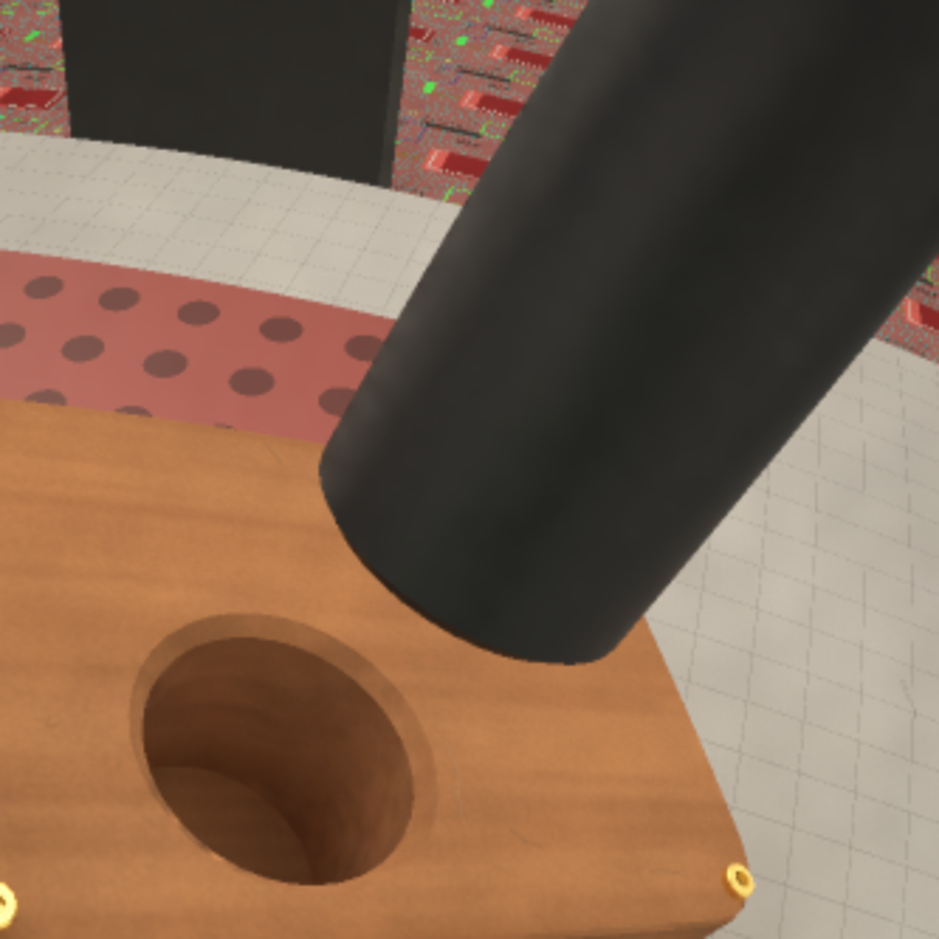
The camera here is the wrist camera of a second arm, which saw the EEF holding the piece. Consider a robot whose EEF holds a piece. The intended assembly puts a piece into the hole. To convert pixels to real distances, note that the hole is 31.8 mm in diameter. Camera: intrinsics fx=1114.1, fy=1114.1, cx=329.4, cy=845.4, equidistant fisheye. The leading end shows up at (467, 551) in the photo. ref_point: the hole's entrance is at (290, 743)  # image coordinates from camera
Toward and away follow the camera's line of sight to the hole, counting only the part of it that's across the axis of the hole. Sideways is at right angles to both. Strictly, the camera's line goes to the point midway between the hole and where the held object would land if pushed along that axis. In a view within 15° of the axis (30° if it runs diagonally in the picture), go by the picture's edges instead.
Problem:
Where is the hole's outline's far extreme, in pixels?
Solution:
(351, 662)
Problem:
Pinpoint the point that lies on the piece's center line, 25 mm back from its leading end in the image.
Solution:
(620, 331)
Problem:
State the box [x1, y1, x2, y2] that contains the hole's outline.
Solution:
[147, 626, 421, 875]
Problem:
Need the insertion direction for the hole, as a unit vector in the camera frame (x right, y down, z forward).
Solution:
[-0.41, 0.47, 0.78]
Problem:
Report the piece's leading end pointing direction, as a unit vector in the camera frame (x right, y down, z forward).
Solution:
[-0.43, 0.57, 0.70]
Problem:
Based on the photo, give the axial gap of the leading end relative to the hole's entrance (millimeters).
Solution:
30
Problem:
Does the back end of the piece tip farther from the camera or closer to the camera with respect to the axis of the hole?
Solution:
farther
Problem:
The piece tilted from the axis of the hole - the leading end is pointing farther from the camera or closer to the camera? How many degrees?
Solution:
6.8° closer
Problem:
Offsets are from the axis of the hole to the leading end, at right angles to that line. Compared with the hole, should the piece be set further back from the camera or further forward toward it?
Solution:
Further forward
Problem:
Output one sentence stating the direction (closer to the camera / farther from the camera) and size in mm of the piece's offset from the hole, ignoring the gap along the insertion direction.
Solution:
The piece is 4 mm farther from the camera.
